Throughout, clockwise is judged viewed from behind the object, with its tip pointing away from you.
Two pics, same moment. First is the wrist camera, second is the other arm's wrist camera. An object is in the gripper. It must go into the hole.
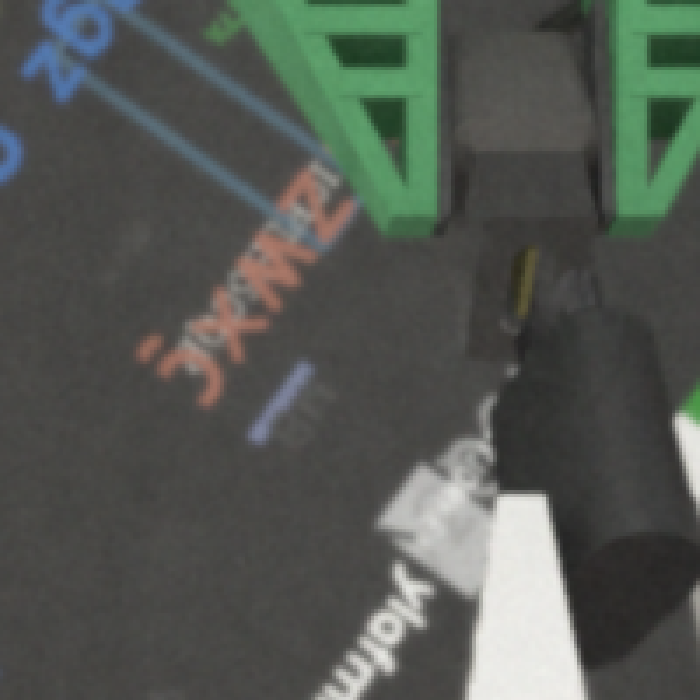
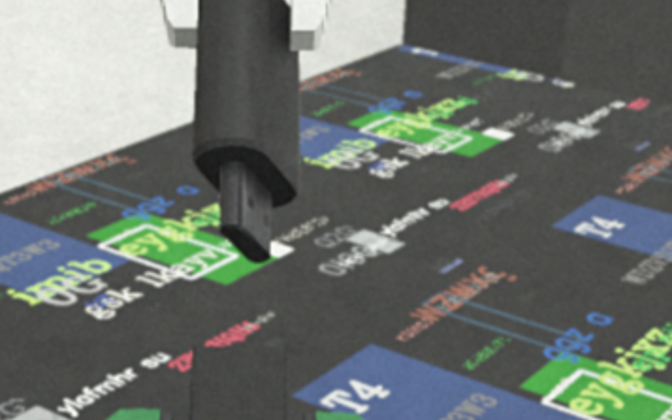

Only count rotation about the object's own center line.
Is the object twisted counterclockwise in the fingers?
no
